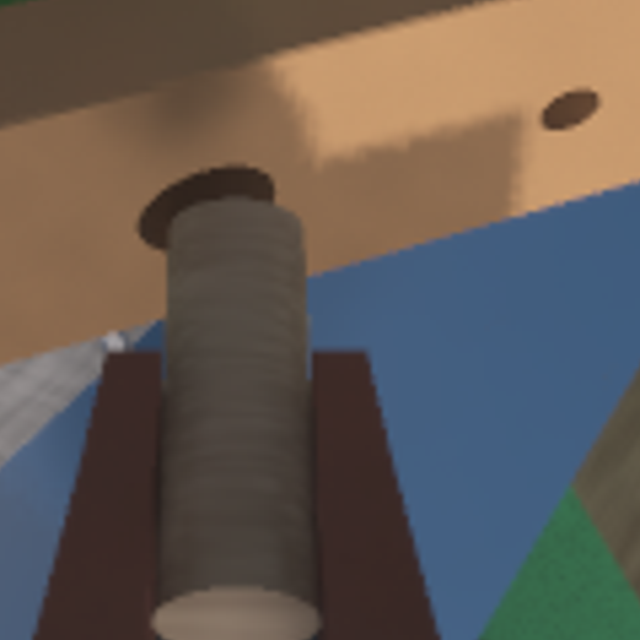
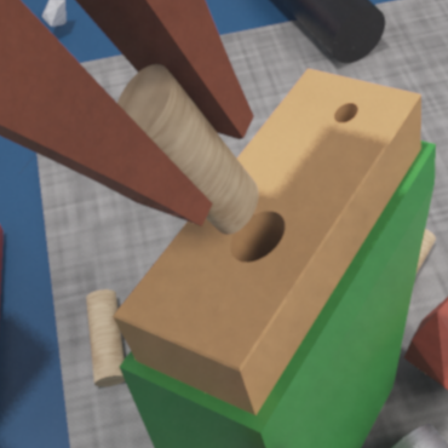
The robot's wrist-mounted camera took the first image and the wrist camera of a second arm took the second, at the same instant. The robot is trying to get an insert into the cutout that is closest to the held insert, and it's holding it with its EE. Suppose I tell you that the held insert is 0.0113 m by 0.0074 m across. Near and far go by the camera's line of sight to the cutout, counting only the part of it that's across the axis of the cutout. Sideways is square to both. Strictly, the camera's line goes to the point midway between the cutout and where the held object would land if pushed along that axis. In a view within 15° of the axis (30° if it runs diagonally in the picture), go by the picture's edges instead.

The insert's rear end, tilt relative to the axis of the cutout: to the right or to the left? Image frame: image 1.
left
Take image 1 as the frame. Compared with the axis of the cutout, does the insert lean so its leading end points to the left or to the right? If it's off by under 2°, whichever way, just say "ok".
right
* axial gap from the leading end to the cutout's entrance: 6.8 mm
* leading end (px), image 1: (236, 231)
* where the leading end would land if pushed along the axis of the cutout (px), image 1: (207, 180)
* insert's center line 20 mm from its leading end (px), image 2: (192, 156)
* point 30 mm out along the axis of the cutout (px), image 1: (350, 464)
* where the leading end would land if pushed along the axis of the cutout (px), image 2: (243, 230)
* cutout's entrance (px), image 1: (207, 209)
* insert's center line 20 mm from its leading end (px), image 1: (236, 422)
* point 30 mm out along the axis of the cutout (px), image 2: (226, 106)
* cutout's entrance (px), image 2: (257, 236)
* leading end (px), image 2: (236, 205)
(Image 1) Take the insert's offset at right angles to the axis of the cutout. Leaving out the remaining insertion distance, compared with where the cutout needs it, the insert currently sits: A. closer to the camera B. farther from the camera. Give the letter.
A
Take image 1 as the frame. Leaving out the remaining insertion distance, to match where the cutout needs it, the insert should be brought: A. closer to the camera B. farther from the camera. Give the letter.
B
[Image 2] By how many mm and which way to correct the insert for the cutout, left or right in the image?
2.4 mm right
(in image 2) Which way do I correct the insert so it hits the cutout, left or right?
right
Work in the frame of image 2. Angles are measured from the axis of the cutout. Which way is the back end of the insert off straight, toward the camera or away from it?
Toward the camera, by 17.5°.
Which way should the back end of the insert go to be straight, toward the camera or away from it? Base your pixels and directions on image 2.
Away from the camera, by 17.5°.
